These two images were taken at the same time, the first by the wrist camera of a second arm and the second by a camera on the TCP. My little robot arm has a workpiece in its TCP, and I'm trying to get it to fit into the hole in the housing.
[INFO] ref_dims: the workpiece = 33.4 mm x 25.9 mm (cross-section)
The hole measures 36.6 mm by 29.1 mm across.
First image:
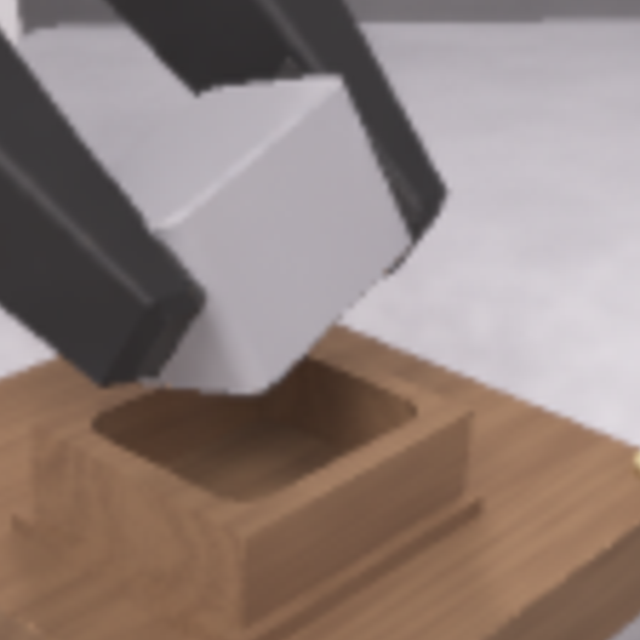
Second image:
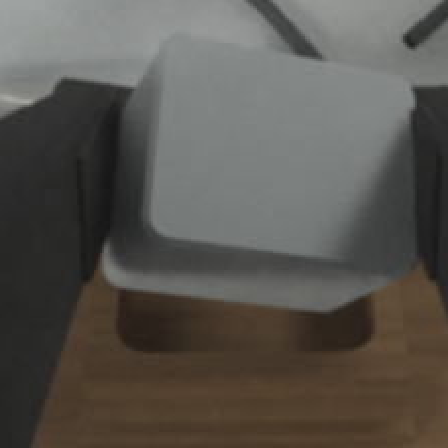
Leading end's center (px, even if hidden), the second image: (229, 207)
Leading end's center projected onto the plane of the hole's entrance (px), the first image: (268, 410)
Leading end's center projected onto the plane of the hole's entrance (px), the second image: (232, 262)
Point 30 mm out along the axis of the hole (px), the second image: (242, 131)
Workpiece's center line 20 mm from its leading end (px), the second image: (279, 161)
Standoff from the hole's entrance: 14.0 mm
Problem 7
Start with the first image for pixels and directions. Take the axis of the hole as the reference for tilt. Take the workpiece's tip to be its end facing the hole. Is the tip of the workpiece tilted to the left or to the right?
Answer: The tip is tilted to the right.
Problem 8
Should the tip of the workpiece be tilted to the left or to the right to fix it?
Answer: The tip should be tilted to the left.
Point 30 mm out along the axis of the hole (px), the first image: (267, 197)
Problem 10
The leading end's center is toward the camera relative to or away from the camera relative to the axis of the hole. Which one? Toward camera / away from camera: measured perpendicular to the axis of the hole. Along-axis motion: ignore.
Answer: Away
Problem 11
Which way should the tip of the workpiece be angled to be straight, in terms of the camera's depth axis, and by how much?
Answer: Toward the camera, 3°
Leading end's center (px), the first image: (272, 313)
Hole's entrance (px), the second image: (246, 261)
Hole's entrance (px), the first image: (258, 416)
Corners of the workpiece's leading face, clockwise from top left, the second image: (125, 106), (337, 143), (335, 309), (104, 281)
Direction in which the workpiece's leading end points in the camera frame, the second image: [-0.32, 0.41, 0.85]
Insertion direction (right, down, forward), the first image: [-0.07, 0.88, 0.47]
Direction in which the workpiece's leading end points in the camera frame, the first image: [0.38, 0.78, 0.49]
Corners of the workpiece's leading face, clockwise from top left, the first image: (129, 383), (282, 243), (415, 243), (260, 396)
